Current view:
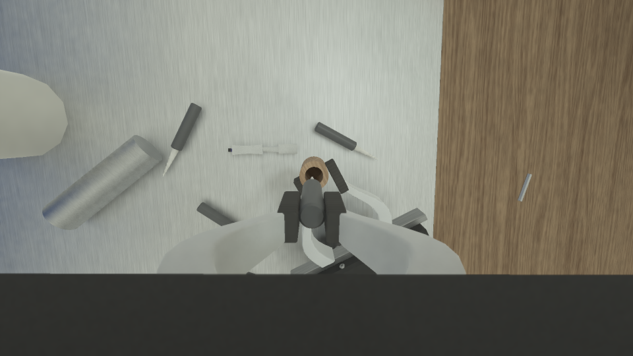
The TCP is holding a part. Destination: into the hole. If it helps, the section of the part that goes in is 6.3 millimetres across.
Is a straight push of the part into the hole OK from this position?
Yes. It's lined up and straight, so slide it straight in.
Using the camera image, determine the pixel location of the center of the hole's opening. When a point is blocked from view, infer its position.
(314, 175)
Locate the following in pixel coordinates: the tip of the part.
(312, 177)
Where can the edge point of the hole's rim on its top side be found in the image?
(314, 166)
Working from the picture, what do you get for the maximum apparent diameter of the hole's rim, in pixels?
18 px
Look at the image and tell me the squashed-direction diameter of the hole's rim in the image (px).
18 px
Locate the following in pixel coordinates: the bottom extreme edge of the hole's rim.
(314, 184)
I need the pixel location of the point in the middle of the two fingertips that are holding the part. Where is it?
(312, 203)
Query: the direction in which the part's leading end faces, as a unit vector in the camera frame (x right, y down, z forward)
[-0.01, -0.21, 0.98]
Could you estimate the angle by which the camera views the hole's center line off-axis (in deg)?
10°
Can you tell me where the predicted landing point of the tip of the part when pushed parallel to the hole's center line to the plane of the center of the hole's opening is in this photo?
(312, 175)
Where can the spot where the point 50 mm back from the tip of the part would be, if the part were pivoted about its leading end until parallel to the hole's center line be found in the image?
(312, 194)
